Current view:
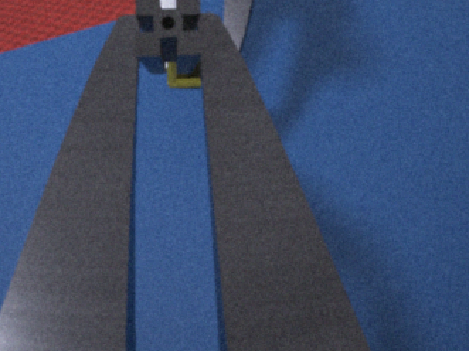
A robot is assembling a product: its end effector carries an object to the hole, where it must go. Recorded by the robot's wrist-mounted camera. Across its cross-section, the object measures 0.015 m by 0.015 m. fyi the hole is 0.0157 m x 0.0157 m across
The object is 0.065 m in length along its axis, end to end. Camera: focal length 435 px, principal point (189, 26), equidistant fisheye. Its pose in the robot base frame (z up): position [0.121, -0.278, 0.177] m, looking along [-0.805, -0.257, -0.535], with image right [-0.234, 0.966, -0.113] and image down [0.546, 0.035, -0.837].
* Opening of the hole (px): (191, 61)
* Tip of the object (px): (170, 53)
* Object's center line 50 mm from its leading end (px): (168, 32)
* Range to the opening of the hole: 19.5 cm
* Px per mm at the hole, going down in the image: 2.2
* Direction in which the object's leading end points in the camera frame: [-0.03, 0.17, 0.98]
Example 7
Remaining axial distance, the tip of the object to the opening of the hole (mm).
Unclear from nearly end-on: probably 15 to 36 mm. A side view would help.
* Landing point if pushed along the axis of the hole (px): (191, 61)
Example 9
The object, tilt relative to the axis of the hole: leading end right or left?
Left
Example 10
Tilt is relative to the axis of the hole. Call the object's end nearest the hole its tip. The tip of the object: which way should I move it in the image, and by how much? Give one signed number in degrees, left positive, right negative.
-16°
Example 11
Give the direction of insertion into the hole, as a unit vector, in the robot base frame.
[-0.74, 0.00, -0.67]
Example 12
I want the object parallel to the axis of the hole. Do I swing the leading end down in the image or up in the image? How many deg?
0°
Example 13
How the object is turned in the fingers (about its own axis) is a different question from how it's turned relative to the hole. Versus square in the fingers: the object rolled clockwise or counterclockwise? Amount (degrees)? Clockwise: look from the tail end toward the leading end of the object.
0°
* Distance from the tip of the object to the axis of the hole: 0 mm
